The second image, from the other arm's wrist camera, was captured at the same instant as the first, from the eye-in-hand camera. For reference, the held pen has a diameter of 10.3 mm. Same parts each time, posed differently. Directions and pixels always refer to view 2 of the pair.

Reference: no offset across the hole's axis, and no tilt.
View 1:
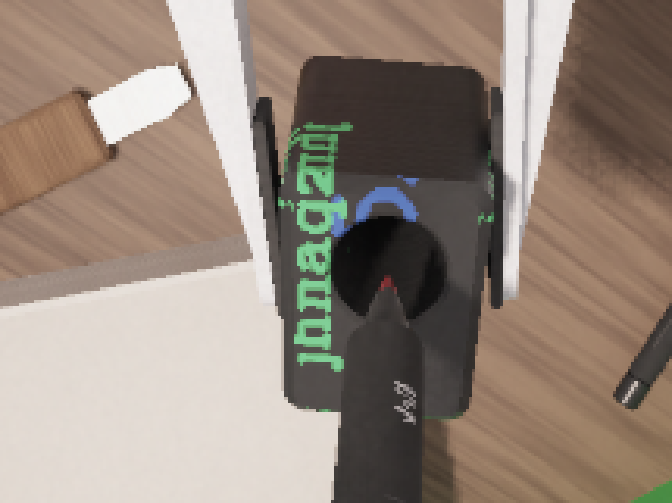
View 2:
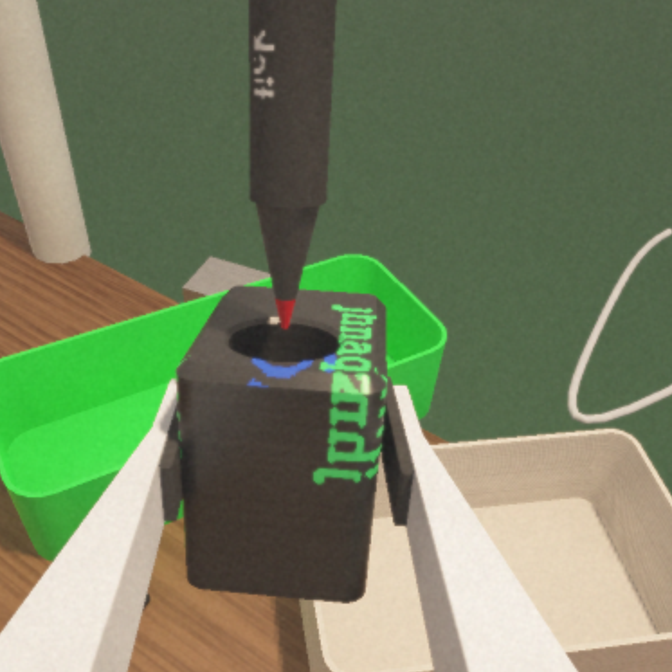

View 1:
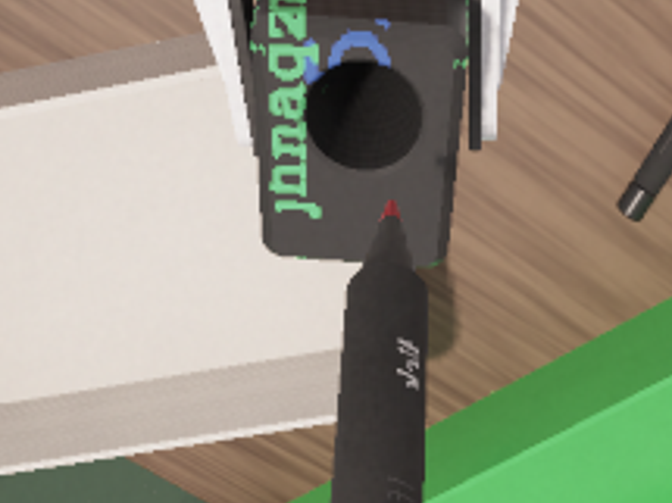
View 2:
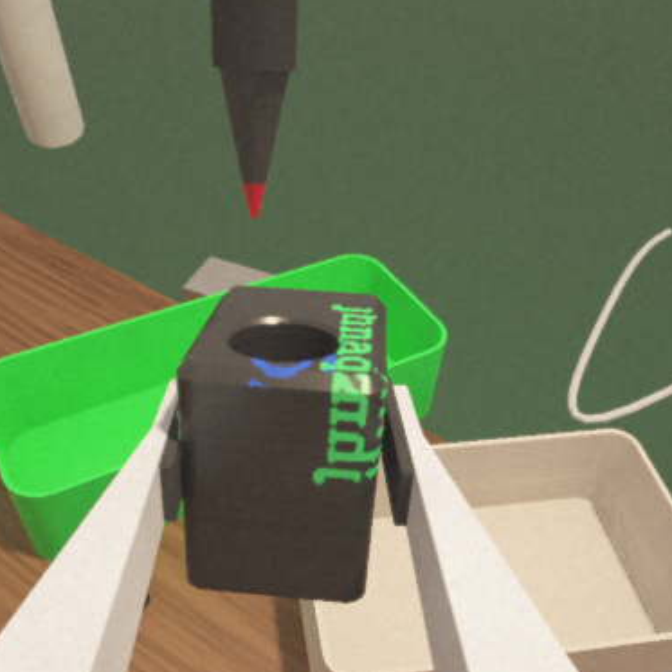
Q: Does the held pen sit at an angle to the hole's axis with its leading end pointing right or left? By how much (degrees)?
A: 0°
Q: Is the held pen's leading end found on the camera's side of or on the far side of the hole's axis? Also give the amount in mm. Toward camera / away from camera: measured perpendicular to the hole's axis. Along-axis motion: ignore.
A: Far side, 0.6 mm

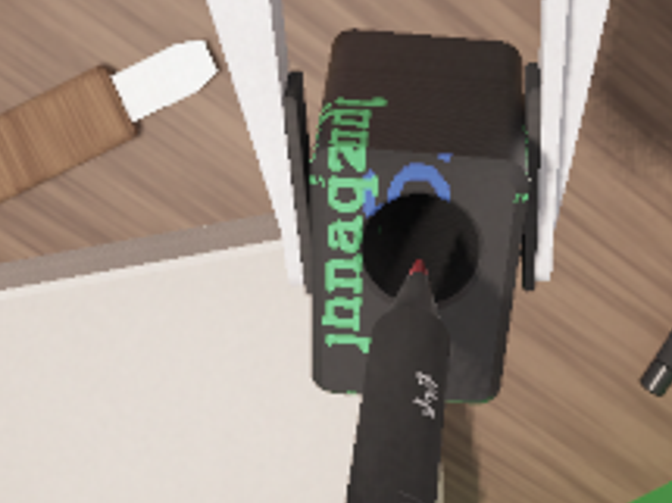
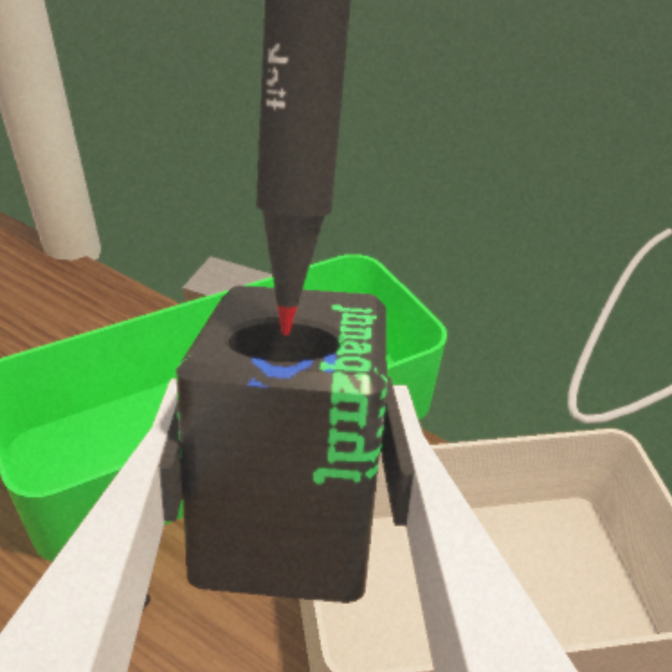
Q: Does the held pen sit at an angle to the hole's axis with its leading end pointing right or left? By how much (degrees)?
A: Left, 2°
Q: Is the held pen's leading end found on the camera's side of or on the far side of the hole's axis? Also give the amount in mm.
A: Far side, 1.2 mm

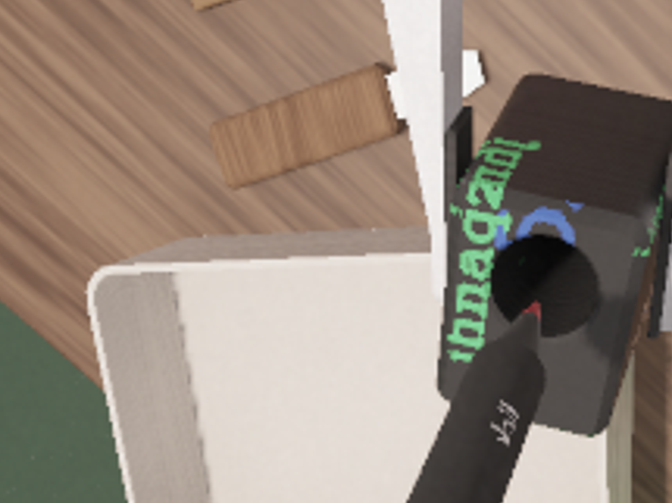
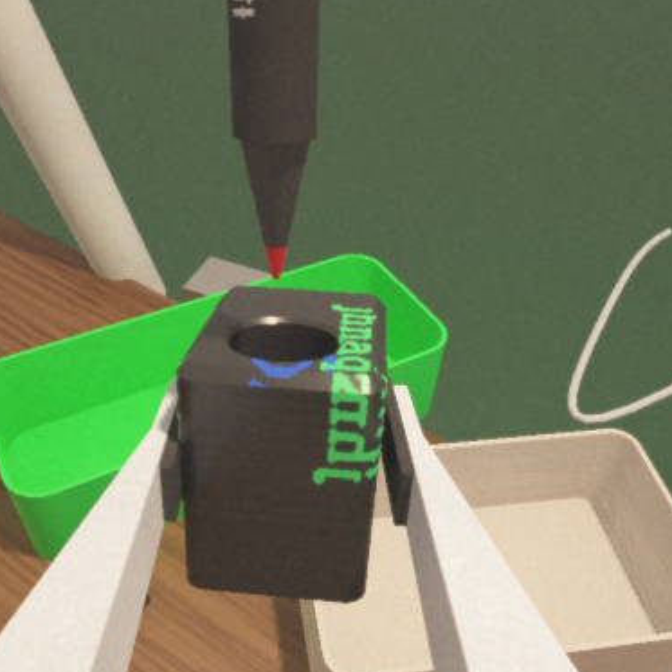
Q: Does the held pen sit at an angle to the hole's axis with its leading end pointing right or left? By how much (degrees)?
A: Right, 1°
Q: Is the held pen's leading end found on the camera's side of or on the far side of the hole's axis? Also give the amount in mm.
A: Camera's side, 3.6 mm

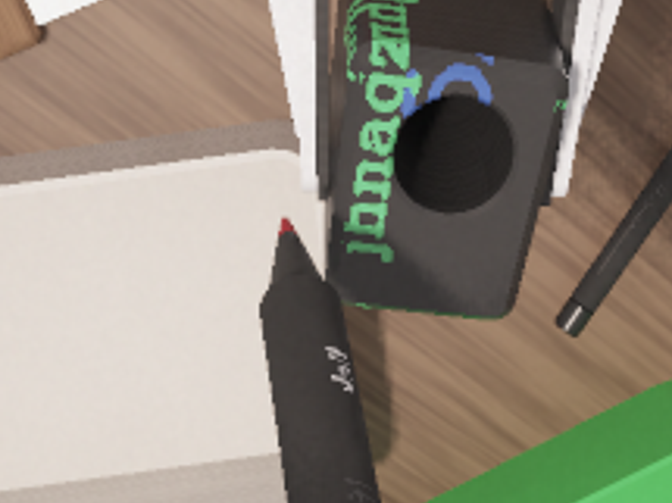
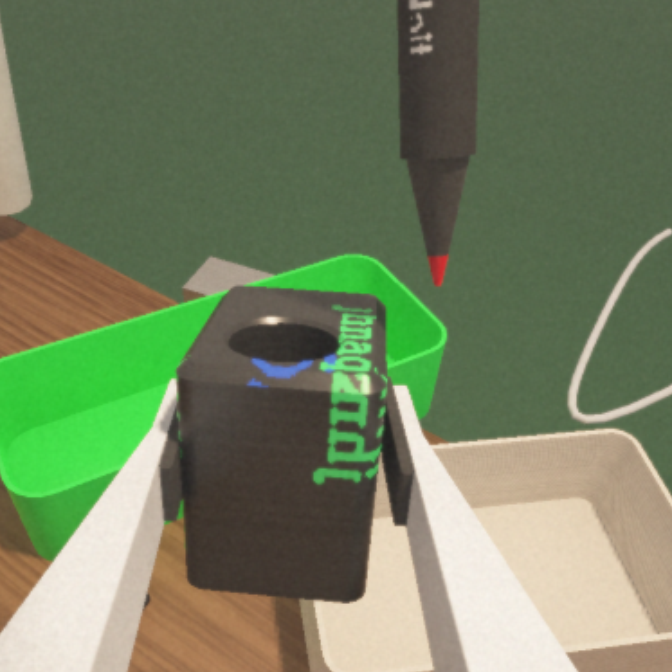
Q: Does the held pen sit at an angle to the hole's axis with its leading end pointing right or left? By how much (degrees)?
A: Right, 7°
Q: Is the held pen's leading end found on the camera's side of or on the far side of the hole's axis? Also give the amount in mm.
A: Far side, 7.2 mm
